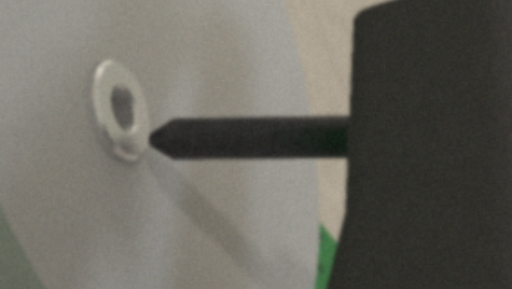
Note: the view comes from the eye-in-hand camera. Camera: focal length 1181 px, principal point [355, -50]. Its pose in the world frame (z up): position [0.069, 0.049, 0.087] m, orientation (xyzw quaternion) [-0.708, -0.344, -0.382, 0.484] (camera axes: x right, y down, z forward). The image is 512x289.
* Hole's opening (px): [124, 108]
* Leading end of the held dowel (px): [151, 139]
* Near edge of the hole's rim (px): [114, 111]
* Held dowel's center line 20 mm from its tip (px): [329, 136]
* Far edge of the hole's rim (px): [135, 105]
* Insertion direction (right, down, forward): [-0.92, 0.30, 0.26]
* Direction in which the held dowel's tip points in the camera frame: [-0.96, 0.06, 0.27]
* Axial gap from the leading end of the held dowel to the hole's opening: 1 mm
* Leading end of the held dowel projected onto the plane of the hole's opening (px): [141, 142]
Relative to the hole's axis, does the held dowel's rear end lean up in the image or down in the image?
Down
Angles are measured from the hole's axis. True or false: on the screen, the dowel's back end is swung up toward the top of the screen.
False
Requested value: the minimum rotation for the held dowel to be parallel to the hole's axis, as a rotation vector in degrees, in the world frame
[-4, -13, 0]
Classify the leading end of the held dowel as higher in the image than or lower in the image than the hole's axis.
Lower
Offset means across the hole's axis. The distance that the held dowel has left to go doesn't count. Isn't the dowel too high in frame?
No
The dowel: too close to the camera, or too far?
Too far
